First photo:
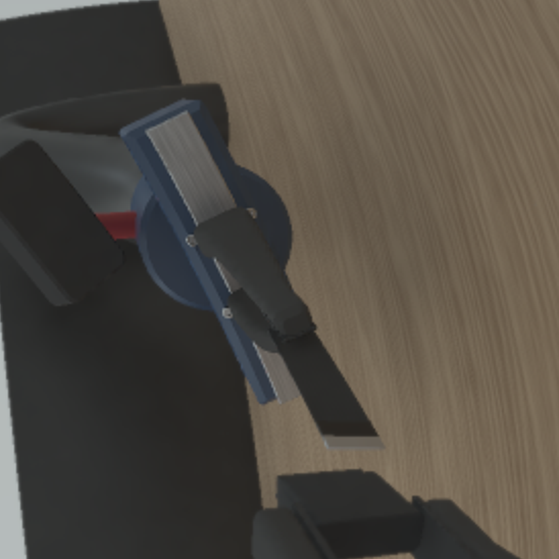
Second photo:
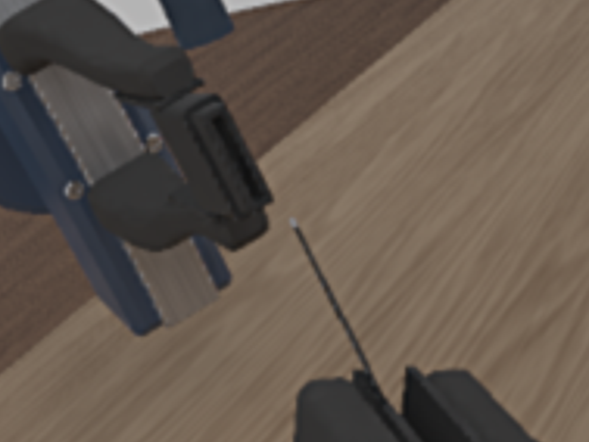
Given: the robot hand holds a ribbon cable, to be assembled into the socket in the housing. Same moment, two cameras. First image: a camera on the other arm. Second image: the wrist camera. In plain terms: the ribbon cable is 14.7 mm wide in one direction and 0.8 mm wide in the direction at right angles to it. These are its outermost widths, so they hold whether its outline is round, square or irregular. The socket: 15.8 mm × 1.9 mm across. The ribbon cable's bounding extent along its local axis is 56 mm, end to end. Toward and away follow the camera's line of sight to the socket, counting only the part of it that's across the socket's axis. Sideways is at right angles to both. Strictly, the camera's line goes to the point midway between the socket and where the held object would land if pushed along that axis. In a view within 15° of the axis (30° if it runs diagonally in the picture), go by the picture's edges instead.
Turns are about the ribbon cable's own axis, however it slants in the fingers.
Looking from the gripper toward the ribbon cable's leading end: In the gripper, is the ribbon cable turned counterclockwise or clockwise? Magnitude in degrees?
Counterclockwise, 28°

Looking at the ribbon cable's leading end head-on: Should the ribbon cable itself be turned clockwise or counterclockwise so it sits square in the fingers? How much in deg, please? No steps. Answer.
Counterclockwise, 28°
